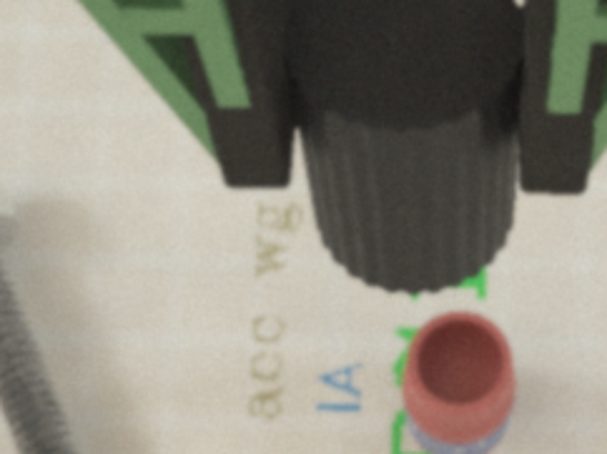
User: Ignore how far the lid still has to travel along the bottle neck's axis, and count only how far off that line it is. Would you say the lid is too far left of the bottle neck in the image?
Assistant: Yes

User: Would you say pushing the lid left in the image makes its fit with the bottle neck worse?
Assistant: Yes

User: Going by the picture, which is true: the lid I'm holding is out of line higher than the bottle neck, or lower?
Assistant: higher

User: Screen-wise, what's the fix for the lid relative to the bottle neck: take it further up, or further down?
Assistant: Take it further down on the screen.

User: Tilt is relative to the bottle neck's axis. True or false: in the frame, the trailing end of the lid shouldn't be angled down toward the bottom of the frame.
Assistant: False
